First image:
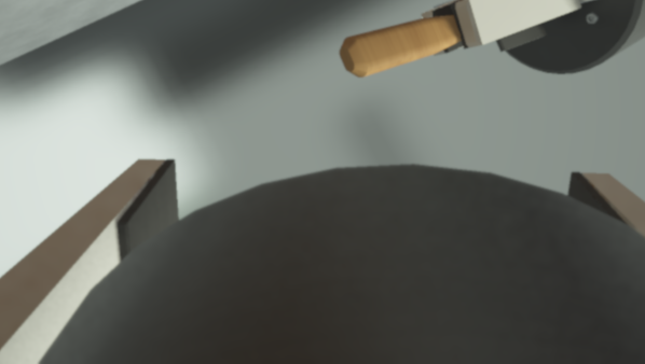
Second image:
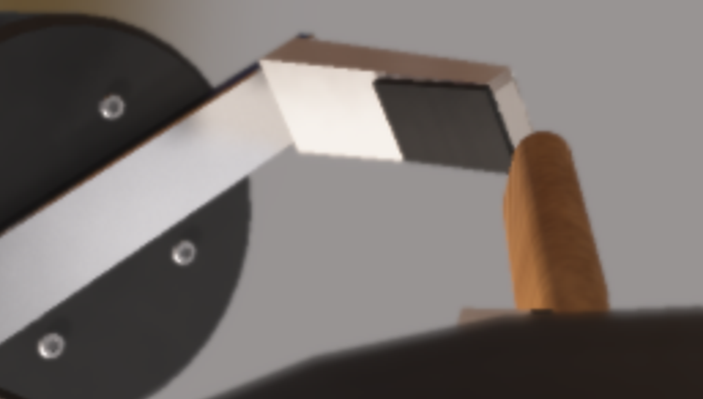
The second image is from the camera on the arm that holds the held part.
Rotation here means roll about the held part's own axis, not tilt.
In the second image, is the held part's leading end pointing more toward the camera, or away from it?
Away

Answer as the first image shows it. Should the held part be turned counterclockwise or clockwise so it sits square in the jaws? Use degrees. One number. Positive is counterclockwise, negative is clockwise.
-11

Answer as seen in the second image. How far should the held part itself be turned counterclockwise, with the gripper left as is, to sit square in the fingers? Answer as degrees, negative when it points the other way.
11

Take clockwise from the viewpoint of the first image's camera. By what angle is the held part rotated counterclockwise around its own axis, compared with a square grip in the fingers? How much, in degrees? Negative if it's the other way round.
11

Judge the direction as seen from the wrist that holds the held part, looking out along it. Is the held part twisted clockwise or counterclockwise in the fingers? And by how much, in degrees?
Clockwise, 11°
